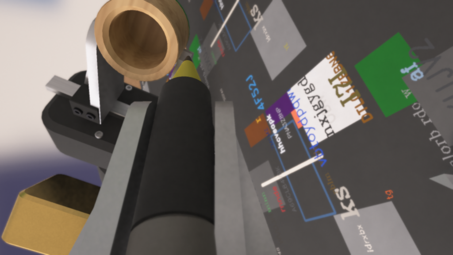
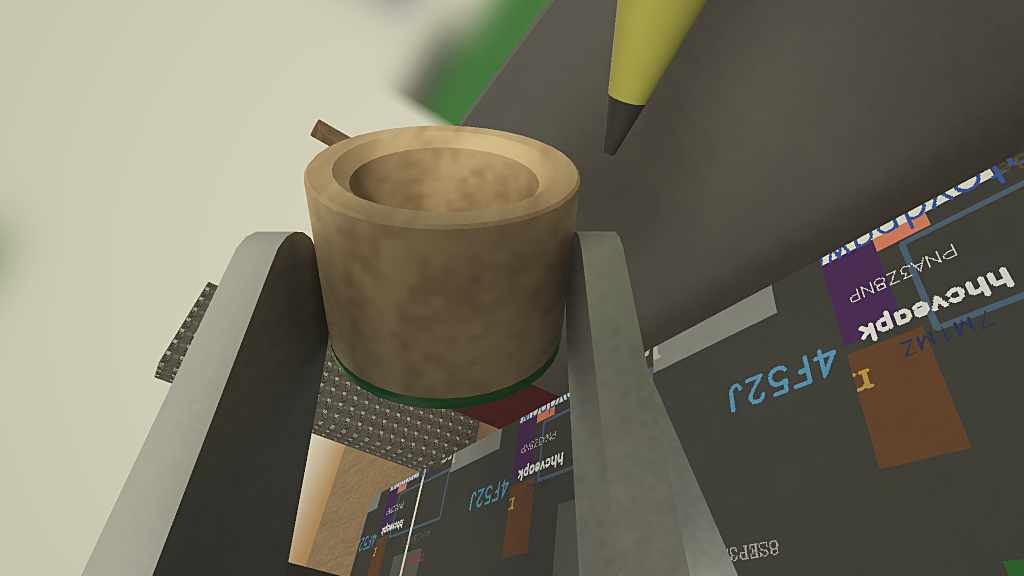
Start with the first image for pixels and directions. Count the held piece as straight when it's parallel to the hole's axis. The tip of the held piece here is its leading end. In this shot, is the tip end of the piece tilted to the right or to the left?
It's tilted to the left.

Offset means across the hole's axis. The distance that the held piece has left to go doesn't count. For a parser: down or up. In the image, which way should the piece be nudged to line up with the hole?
up

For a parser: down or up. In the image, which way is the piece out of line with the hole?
down

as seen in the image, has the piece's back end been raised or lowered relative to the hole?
it's been lowered.

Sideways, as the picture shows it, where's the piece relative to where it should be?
Too far right

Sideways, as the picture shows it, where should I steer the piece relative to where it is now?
Further left
